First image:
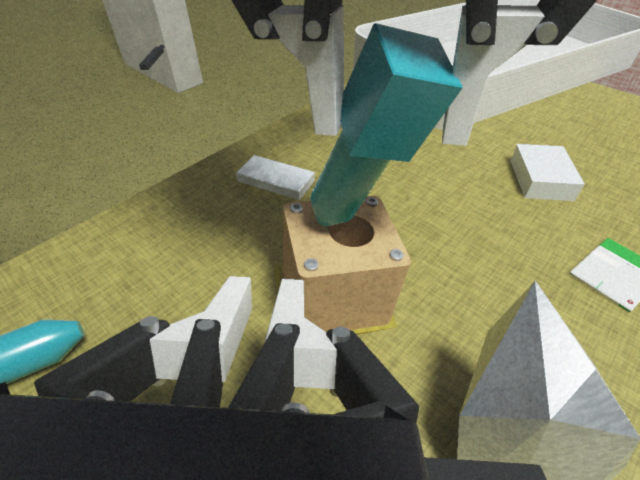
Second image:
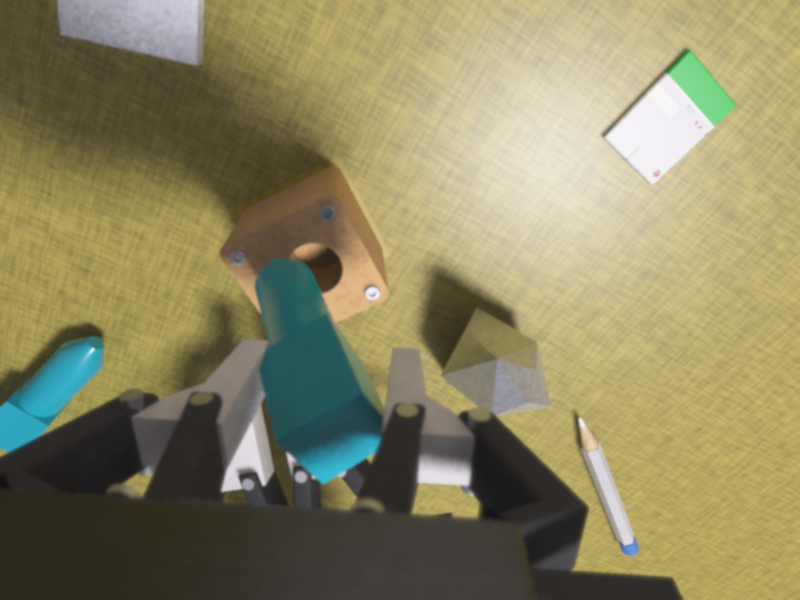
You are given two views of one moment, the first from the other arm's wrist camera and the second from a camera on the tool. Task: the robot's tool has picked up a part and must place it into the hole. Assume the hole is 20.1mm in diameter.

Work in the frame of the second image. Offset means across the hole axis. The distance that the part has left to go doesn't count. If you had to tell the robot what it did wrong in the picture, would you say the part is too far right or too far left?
I'd say it's too far left.
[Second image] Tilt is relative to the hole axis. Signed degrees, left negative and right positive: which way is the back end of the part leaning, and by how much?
+18°
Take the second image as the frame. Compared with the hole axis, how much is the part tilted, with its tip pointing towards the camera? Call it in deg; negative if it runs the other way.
3
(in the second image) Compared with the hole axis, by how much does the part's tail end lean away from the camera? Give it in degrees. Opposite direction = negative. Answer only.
3
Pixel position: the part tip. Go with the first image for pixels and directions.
[324, 219]
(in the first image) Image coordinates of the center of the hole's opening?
[351, 230]
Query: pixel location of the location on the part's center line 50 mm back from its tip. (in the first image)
[371, 136]
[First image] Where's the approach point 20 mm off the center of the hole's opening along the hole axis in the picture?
[357, 194]
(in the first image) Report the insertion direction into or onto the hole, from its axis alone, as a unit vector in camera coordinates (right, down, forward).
[-0.07, 0.70, 0.71]
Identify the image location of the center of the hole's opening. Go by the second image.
[314, 269]
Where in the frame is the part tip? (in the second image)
[278, 267]
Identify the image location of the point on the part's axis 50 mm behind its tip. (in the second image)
[310, 356]
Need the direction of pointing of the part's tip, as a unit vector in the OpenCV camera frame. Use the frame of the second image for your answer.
[-0.36, -0.55, 0.75]
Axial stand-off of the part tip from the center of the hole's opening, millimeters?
1.3 mm
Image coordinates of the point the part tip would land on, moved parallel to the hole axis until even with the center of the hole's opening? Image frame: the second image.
[279, 265]
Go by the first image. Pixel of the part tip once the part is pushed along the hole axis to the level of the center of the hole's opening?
[324, 221]
